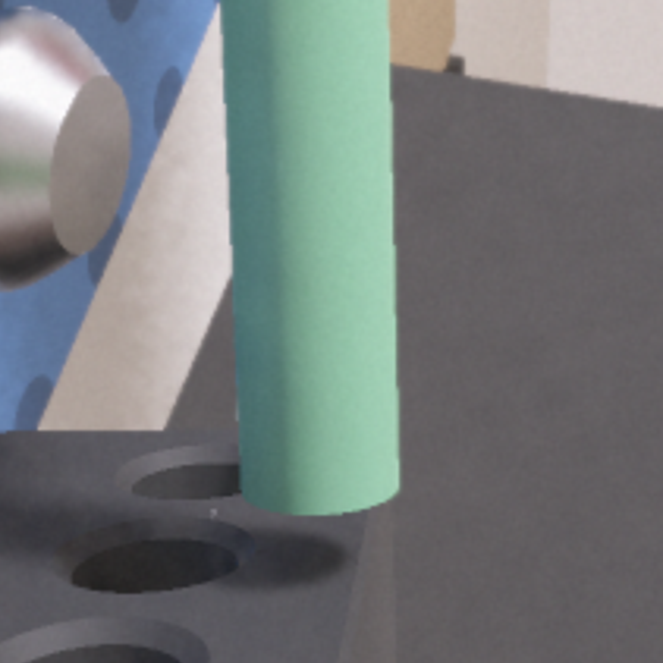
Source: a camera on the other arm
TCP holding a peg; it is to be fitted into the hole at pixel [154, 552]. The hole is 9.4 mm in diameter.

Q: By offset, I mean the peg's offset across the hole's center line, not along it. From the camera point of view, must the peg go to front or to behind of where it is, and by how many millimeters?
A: To behind, 3.9 mm
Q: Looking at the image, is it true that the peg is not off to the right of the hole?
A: No
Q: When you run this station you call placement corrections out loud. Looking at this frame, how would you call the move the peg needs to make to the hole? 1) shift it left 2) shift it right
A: 1
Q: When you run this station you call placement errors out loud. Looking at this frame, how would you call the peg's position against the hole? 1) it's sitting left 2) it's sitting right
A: 2
